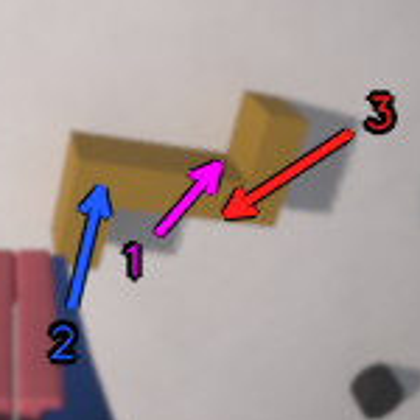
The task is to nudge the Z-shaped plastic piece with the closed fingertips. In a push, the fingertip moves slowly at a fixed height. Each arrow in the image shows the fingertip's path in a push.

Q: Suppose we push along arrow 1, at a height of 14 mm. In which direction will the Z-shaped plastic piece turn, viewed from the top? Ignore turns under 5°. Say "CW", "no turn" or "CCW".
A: CCW
